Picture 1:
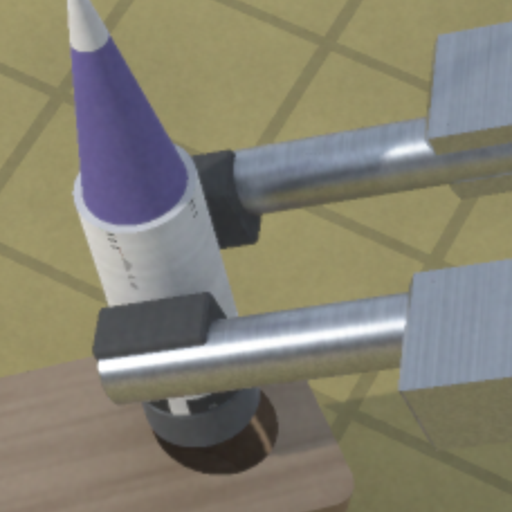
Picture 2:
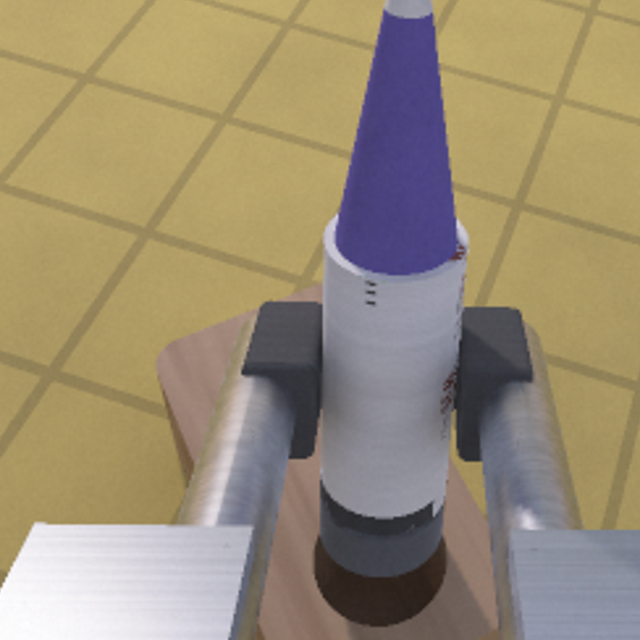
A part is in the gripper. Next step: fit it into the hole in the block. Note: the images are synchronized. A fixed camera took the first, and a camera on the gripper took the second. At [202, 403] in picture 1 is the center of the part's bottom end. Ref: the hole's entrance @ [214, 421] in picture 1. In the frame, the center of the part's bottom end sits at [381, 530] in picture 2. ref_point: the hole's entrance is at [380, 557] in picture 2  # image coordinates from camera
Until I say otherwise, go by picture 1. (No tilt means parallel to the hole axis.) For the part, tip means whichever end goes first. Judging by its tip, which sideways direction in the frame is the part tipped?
Right
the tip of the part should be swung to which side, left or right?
left
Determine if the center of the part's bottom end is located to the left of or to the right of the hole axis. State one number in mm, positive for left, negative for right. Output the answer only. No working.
2.2
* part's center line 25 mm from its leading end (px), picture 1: [171, 301]
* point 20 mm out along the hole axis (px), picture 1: [230, 346]
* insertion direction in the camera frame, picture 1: [-0.01, 0.64, 0.77]
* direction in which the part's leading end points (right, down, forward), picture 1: [0.29, 0.67, 0.69]
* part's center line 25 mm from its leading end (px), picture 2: [388, 401]
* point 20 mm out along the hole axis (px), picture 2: [382, 497]
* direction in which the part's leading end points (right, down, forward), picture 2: [-0.08, 0.87, 0.48]
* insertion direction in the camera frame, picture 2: [-0.09, 0.69, 0.72]
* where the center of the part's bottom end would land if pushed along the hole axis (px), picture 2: [380, 542]
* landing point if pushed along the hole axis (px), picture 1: [199, 419]
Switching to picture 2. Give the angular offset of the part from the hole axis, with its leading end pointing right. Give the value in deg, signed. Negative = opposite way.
-0.6
